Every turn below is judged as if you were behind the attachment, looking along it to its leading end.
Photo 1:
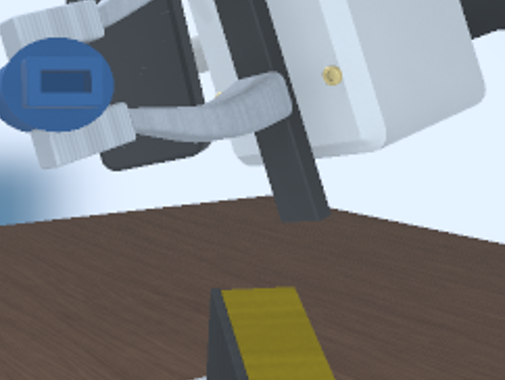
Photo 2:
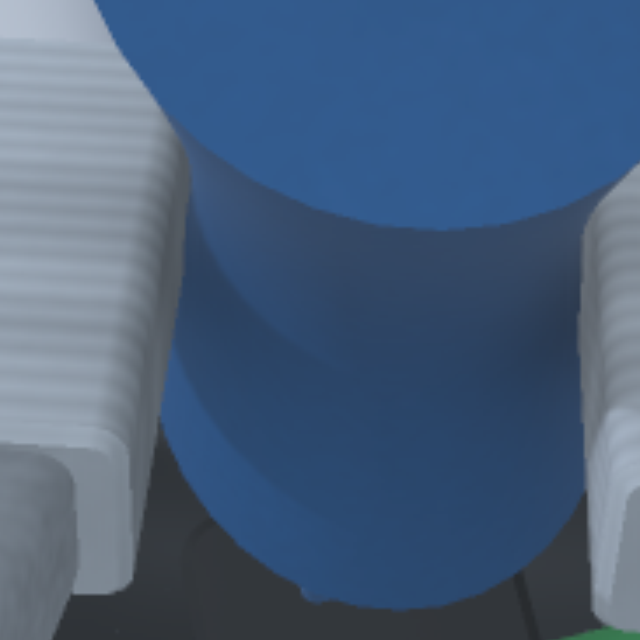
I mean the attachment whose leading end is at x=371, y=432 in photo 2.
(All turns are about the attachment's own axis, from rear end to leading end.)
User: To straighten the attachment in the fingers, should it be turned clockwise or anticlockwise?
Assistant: clockwise
